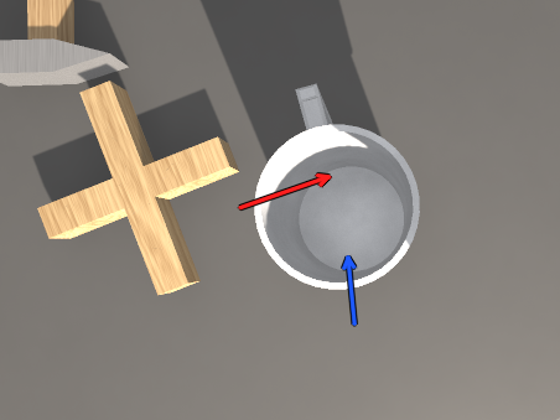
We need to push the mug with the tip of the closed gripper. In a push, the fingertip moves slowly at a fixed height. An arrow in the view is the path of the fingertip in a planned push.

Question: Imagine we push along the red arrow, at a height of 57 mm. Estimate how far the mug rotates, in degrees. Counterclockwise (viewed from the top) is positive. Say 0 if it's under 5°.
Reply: -35
